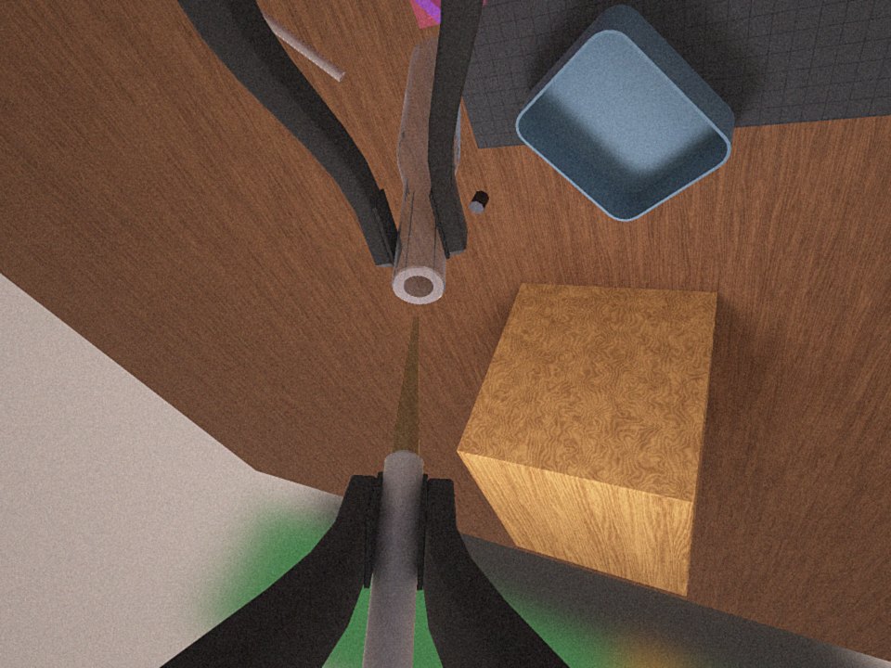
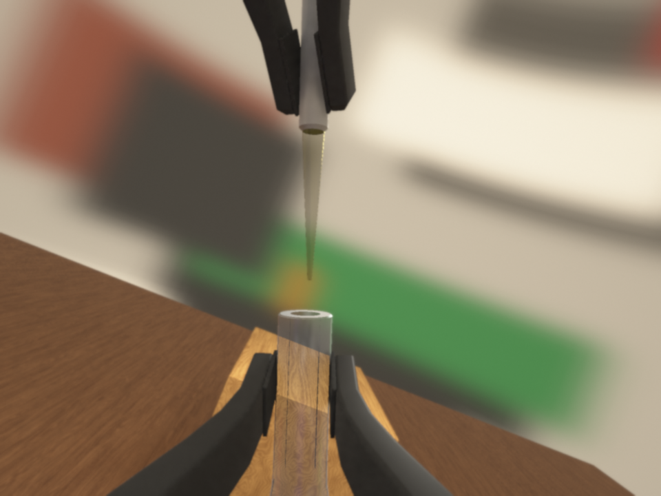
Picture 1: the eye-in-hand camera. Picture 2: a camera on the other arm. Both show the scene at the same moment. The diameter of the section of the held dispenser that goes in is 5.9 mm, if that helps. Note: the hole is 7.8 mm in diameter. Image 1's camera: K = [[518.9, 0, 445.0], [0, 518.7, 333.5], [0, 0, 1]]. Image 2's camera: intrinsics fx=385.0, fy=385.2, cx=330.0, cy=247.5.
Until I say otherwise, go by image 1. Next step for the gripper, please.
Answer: Swing the held dispenser's back end 2° away from the viewer, pivoting on its tip. Shift the held dispenser 2.1 mm toward the viewer. Then guide it straight in.
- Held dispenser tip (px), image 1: (416, 317)
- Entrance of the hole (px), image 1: (418, 286)
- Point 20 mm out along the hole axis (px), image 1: (413, 347)
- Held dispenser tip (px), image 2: (309, 279)
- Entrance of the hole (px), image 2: (305, 313)
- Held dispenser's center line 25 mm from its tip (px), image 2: (312, 184)
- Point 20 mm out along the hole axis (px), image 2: (308, 236)
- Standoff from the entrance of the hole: 8.6 mm
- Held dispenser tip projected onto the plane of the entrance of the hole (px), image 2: (308, 312)
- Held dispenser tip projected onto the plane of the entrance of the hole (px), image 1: (418, 292)
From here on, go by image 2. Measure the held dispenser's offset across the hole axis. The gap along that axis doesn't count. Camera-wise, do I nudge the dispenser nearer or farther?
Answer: nearer
